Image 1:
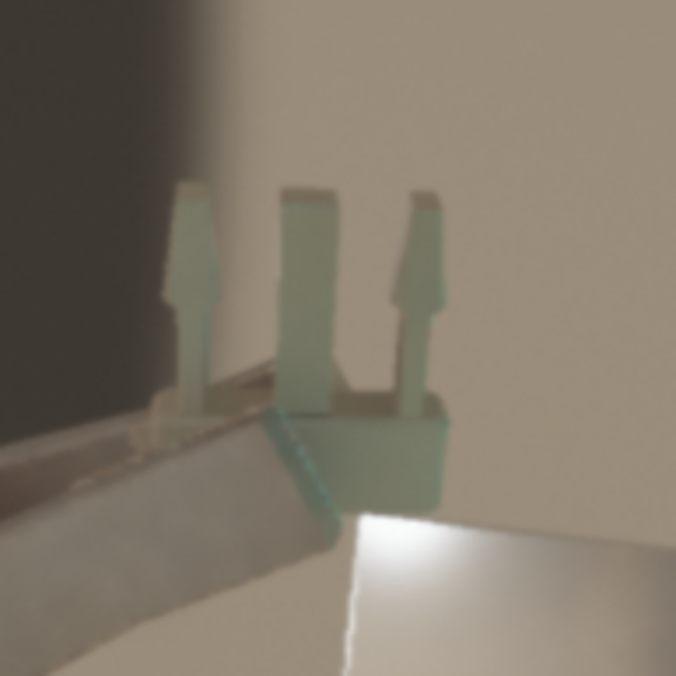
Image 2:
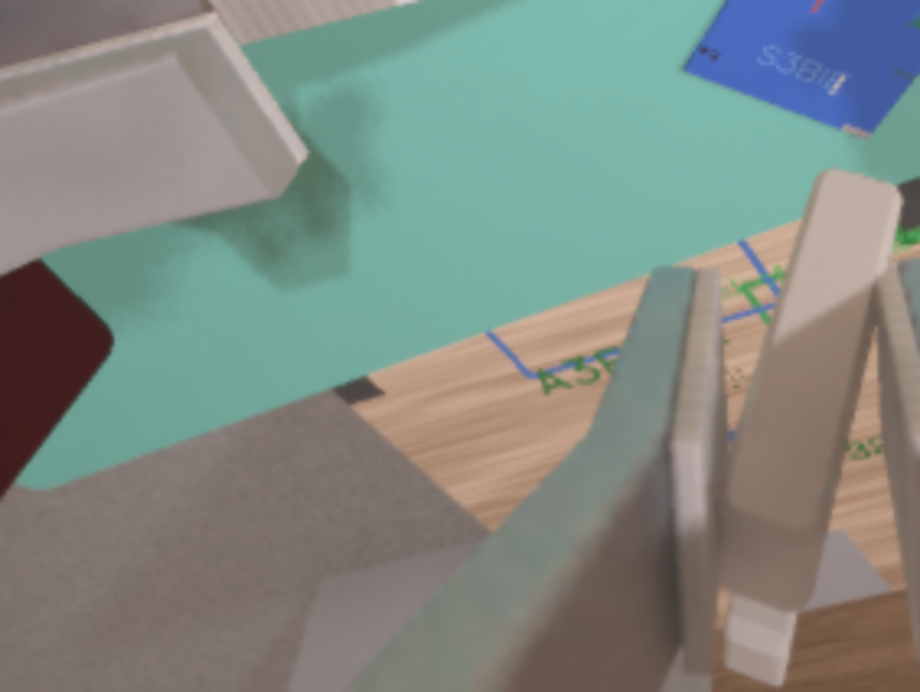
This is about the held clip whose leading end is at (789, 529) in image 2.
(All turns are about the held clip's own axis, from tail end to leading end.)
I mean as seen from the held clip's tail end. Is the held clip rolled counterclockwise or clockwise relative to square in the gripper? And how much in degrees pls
Clockwise, 17°
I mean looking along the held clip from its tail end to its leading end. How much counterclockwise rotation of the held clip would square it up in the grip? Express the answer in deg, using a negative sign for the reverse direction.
17
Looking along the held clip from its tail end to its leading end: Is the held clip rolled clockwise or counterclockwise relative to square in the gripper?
Clockwise
